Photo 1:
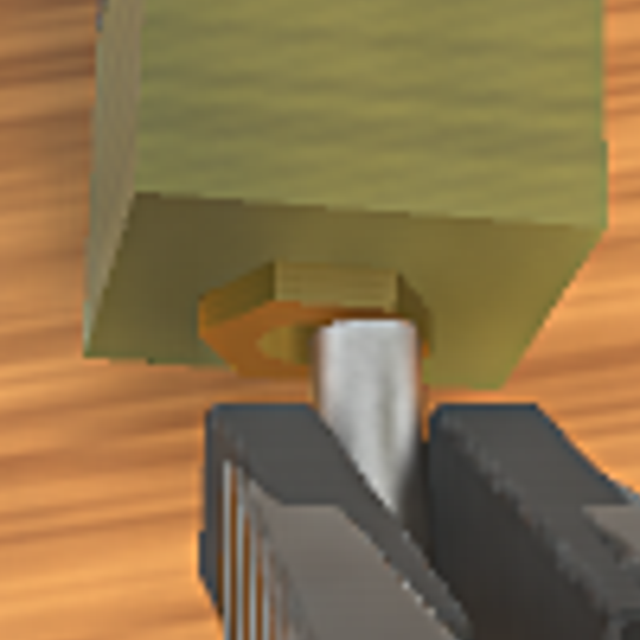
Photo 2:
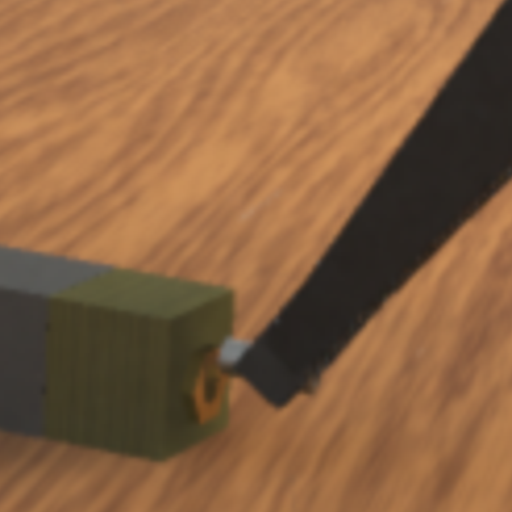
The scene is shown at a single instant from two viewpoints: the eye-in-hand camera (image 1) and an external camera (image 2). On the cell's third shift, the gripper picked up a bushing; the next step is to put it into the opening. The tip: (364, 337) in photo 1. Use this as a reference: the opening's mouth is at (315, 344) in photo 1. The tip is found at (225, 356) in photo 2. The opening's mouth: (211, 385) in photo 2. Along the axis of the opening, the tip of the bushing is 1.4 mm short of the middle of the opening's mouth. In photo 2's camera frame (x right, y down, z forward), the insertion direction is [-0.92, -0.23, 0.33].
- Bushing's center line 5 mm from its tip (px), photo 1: (369, 420)
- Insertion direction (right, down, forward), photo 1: [0.09, -0.94, 0.33]
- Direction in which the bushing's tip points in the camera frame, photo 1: [0.01, -0.96, 0.27]
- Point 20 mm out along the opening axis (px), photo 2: (317, 406)
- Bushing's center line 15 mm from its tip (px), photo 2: (307, 375)
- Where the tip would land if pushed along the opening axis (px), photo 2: (217, 354)
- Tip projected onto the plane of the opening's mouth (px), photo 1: (364, 314)
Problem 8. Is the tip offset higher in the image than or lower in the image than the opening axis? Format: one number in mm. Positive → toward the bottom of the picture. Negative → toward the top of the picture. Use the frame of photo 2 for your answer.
-5.3
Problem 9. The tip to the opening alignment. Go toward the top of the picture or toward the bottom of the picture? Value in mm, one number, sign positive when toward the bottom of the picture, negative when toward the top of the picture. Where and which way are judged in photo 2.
5.3
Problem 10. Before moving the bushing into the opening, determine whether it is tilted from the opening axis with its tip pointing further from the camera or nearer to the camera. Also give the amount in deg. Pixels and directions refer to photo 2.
Nearer, 6°
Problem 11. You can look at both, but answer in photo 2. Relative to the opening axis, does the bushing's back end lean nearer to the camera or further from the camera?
Further
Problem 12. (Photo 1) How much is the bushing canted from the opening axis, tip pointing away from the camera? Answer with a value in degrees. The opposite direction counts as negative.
-5
